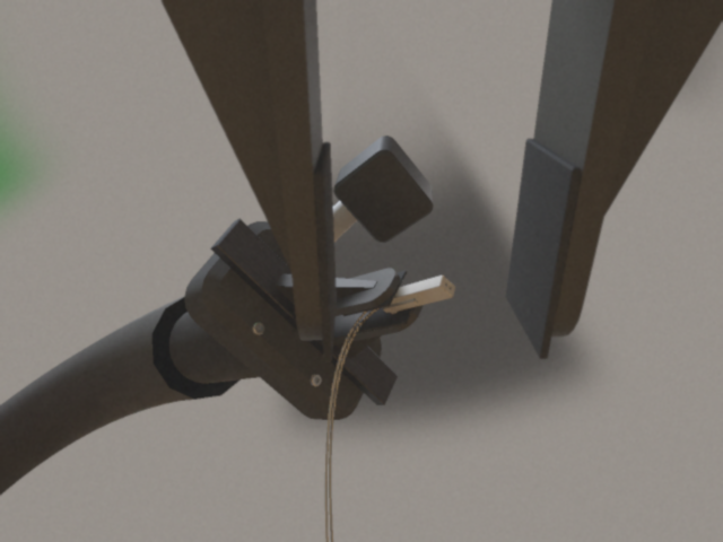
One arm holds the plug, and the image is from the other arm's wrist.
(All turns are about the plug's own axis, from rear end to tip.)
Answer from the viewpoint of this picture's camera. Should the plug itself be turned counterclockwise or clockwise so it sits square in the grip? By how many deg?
clockwise, 10 degrees
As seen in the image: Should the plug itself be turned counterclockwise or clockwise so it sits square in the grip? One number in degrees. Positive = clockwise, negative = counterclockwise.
10
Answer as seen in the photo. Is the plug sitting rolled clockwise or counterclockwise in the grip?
counterclockwise
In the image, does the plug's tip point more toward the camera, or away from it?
toward
